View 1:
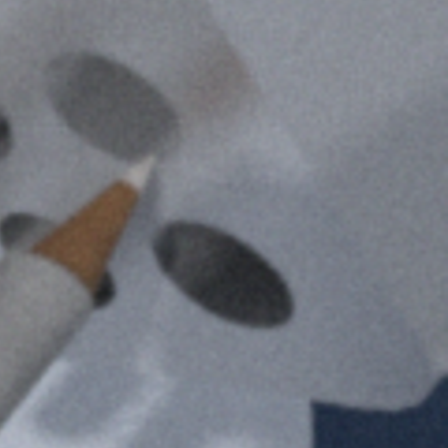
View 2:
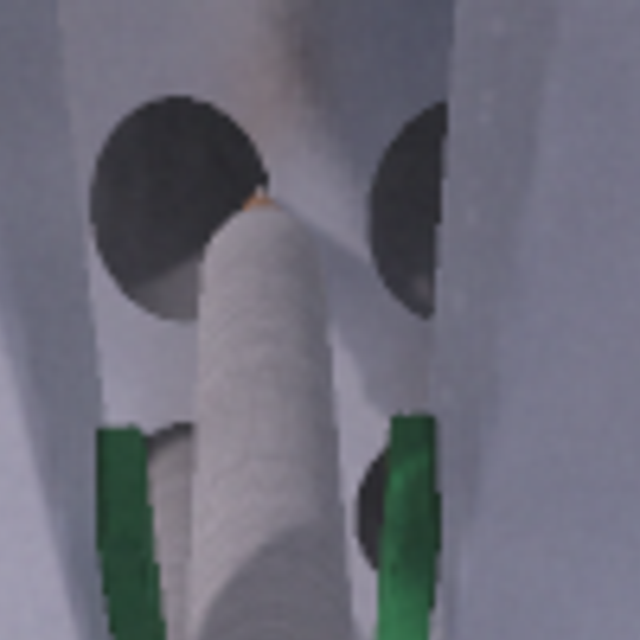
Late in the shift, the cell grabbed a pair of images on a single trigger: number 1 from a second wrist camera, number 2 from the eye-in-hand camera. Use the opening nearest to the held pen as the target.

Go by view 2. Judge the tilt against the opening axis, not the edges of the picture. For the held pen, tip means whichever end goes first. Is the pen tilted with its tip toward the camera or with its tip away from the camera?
It's tilted 3° with its tip away from the camera.
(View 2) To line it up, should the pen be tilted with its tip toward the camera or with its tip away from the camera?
Tilt it 3° with its tip toward the camera.
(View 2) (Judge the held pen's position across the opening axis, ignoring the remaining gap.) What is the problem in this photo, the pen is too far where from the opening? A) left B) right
B
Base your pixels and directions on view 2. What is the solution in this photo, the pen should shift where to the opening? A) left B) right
A
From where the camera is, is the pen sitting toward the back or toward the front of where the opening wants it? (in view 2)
front
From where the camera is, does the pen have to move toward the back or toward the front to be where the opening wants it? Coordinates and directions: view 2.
back
